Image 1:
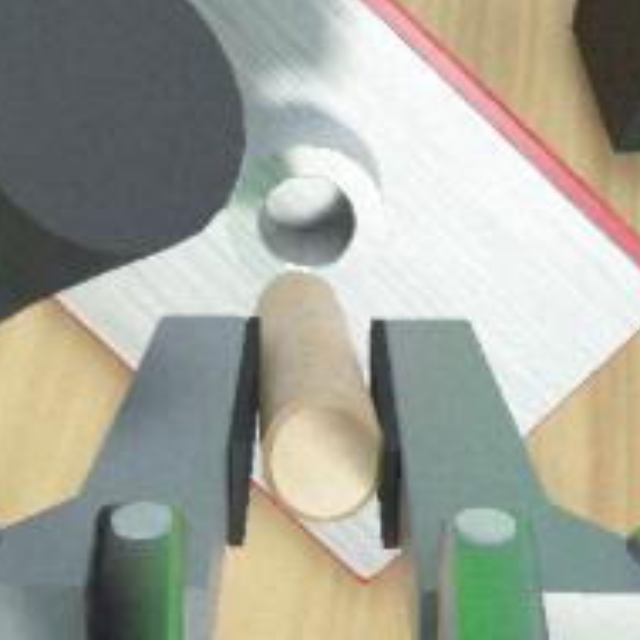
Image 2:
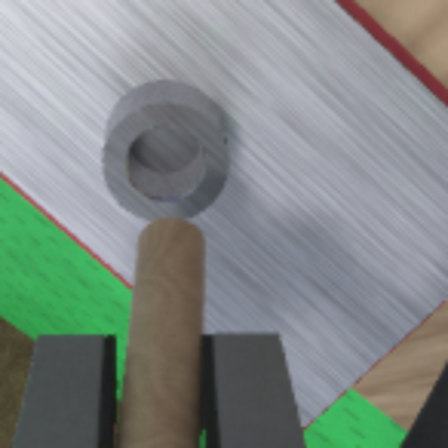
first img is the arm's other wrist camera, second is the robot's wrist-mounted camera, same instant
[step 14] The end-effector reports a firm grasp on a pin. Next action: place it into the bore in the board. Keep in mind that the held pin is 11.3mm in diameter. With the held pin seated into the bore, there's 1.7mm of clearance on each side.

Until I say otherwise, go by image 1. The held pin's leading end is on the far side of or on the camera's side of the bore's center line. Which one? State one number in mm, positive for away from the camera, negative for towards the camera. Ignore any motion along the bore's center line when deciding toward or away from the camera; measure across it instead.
-1
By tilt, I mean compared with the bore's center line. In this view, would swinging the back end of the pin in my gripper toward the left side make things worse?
No
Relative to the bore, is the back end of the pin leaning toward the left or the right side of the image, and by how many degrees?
Toward the right side, 3 degrees
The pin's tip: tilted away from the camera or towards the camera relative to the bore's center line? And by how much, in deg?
Away, 14 deg
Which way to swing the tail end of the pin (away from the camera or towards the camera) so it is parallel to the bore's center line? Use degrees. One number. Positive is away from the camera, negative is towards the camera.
14
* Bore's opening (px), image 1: (306, 222)
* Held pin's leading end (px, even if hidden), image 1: (297, 313)
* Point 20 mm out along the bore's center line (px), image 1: (304, 280)
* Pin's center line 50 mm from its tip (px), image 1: (319, 431)
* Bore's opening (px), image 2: (165, 163)
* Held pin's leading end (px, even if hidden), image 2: (172, 241)
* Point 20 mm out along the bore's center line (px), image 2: (166, 204)
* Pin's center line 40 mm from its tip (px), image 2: (159, 429)
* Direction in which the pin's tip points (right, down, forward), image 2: [0.07, -0.47, 0.88]
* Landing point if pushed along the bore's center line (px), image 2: (169, 170)
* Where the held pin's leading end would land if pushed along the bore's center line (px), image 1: (301, 214)
